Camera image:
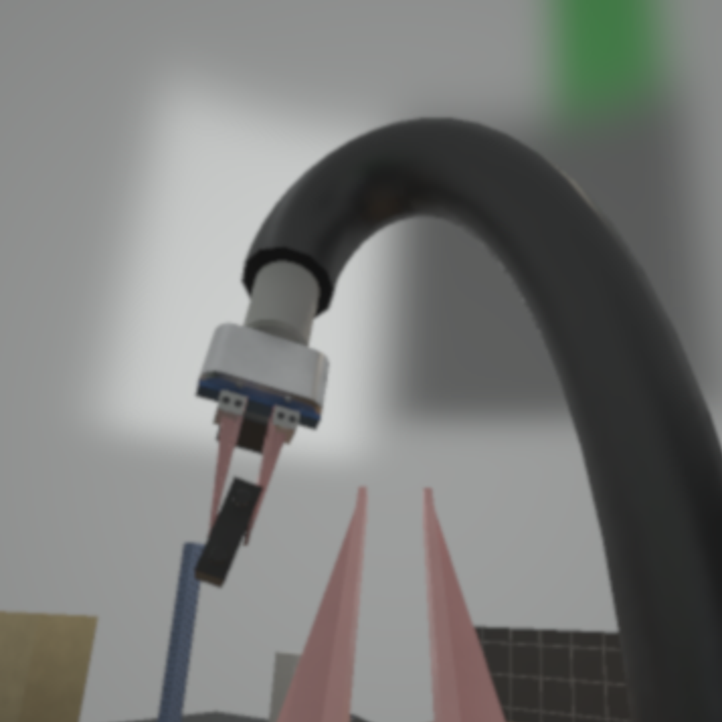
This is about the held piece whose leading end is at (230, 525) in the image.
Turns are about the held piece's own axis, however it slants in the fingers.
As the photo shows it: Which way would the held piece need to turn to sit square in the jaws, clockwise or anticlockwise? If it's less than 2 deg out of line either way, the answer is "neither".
anticlockwise

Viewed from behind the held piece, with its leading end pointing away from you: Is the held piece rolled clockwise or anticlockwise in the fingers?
anticlockwise

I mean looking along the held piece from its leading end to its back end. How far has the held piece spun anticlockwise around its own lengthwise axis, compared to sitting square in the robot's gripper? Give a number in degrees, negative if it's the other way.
-7.9

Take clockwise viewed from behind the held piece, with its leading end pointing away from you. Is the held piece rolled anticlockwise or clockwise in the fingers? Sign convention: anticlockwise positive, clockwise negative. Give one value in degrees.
7.9
